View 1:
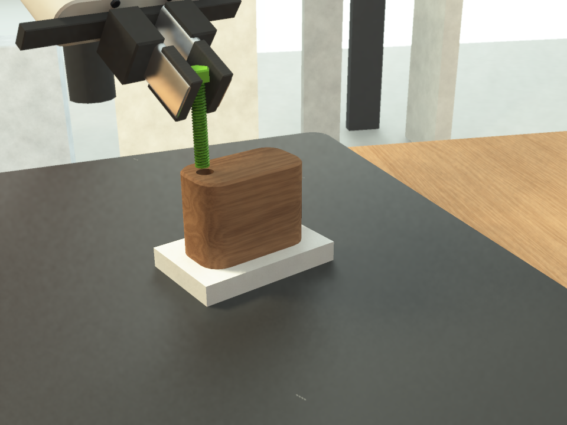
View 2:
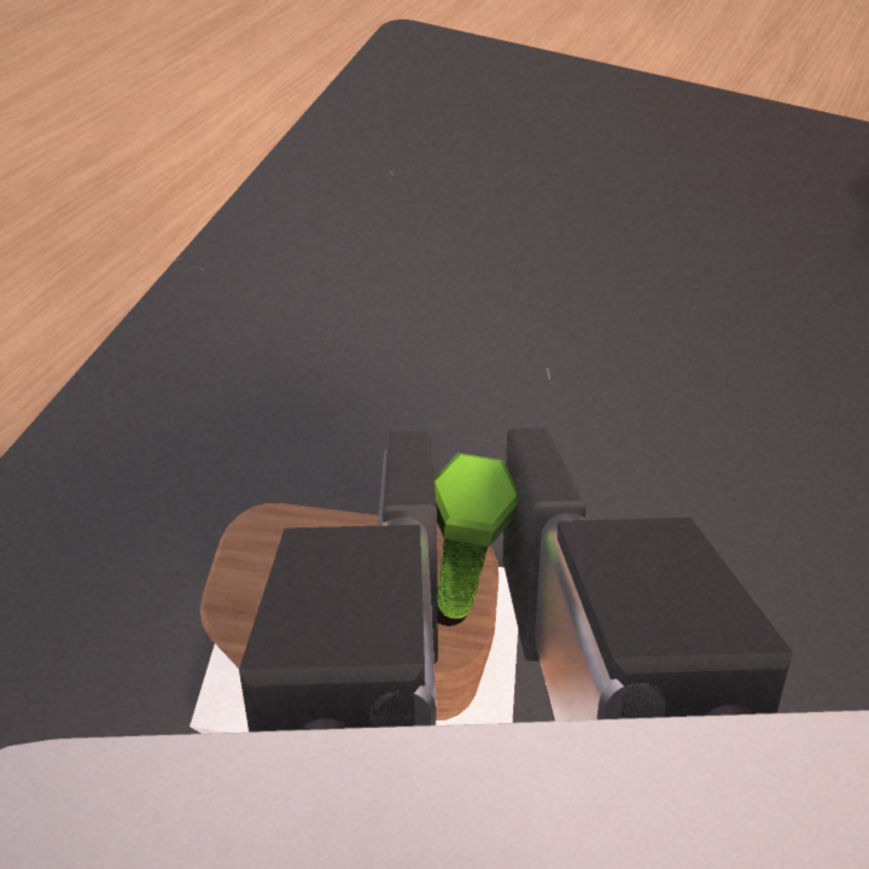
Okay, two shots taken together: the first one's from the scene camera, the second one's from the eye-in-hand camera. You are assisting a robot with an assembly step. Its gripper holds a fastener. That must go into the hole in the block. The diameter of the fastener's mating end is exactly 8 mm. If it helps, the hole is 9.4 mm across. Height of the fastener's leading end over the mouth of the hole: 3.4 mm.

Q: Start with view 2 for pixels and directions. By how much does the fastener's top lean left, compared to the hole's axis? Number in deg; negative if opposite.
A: -1
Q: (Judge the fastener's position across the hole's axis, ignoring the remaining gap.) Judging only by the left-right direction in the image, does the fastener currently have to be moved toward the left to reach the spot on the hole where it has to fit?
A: Yes
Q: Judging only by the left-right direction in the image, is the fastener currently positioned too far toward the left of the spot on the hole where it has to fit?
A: No
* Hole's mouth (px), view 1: (205, 171)
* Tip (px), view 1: (202, 166)
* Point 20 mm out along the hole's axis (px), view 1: (203, 135)
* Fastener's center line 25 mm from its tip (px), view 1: (199, 120)
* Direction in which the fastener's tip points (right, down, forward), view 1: [0.01, 0.91, 0.41]
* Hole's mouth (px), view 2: (448, 605)
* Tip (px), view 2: (455, 601)
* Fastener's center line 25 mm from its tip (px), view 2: (463, 556)
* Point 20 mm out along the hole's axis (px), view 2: (452, 571)
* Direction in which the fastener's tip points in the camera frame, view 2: [-0.03, 0.54, 0.84]
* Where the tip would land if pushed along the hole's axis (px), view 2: (454, 606)
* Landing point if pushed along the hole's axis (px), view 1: (202, 172)
